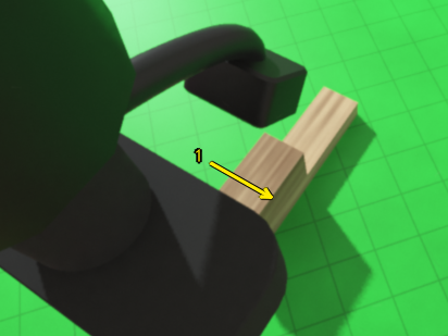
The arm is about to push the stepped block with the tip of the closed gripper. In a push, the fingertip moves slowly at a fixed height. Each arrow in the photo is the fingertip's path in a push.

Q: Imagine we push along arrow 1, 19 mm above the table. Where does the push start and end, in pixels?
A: From (211, 163) to (270, 197)

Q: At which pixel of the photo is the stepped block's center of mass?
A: (280, 173)

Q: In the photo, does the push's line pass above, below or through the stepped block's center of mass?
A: Below it

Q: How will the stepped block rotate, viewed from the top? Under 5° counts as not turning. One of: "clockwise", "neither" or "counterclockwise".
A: counterclockwise
